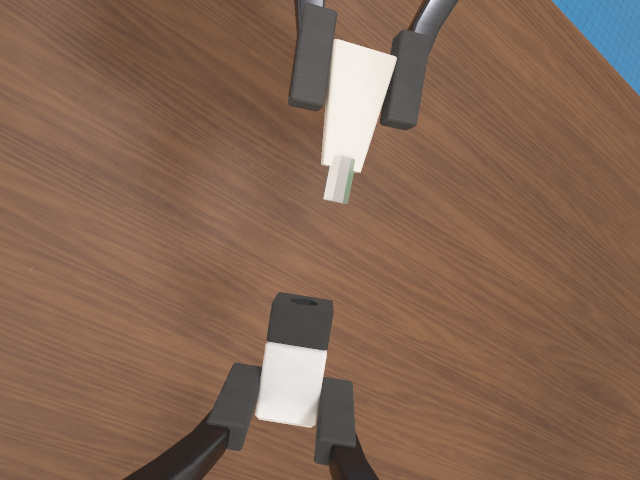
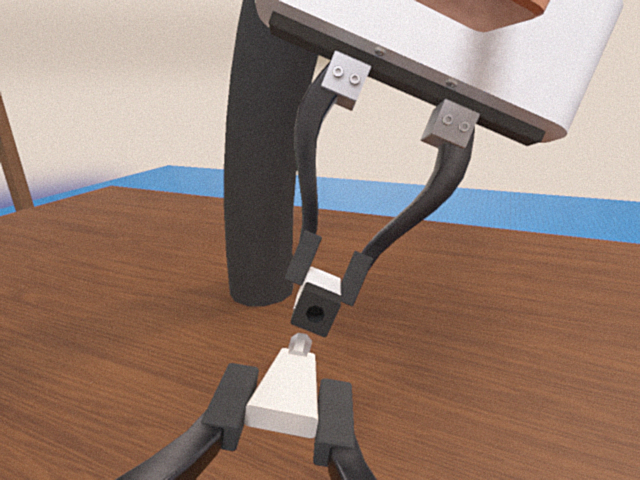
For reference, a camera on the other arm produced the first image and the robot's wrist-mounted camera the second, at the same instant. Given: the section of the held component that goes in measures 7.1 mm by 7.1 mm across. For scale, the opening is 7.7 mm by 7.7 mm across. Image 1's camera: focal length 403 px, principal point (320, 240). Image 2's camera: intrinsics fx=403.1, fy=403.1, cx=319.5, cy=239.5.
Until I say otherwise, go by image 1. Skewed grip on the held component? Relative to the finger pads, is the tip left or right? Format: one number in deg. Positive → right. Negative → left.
-2
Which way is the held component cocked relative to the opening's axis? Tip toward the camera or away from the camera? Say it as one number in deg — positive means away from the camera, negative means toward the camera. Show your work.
Tip at (334, 201)
30 mm back along its center line: (355, 94)
If it were straight, that would be at (351, 93)
The difference has a component of 0.2 px toward the camera
At about 1.11 px/mm, that's 0.2 / 1.11 = 0.2 mm
Its tail end leans asin(0.2 / 30) = 0° that way
So: 0
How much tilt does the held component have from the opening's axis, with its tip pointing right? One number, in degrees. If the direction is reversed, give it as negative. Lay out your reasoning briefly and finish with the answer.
Tip at (334, 201)
30 mm back along its center line: (355, 94)
If it were straight, that would be at (351, 93)
The difference has a component of 4.0 px right
At about 3.63 px/mm, that's 4.0 / 3.63 = 1.1 mm
Its tail end leans asin(1.1 / 30) = 2° that way, so its tip points left
So: -2
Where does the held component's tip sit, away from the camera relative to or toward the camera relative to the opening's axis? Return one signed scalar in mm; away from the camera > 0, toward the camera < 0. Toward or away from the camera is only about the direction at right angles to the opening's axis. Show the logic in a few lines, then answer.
Image 1: tip at (334, 201), opening at (304, 301)
Image 2: tip at (301, 342), opening at (315, 314)
Let g be the gap along the axis, d the offset away from image 1's camera, and s the offset to the right in image 1
s ≈ 4.0 mm
In image 1 it looks 28.7 mm out along the axis: 0.98 g + 0.22 d = 28.7
In image 2 it looks 10.2 mm out along the axis: 0.42 g + 0.88 d - 0.23 s = 10.2
Solving: g = 29.6 mm, d = -1.5 mm
So: -1.5
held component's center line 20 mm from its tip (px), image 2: (292, 373)
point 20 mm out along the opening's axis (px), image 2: (312, 336)
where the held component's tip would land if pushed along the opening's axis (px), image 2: (307, 307)
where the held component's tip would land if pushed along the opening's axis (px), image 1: (317, 305)
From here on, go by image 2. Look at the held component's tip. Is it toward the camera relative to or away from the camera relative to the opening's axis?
toward
